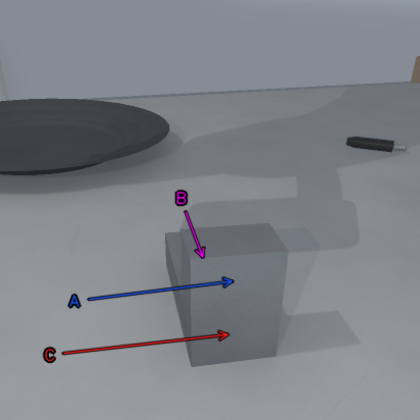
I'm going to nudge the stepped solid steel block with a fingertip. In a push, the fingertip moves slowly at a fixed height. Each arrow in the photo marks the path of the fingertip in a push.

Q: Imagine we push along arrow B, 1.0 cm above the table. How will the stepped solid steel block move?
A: It slides along with almost no turn.
